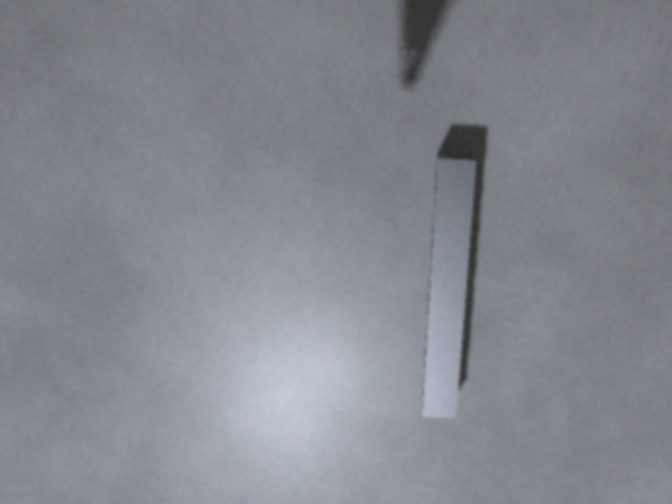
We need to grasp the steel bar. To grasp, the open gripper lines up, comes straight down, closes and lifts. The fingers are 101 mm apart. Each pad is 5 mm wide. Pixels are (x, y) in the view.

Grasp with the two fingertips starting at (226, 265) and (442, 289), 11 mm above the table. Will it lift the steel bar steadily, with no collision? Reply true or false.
false
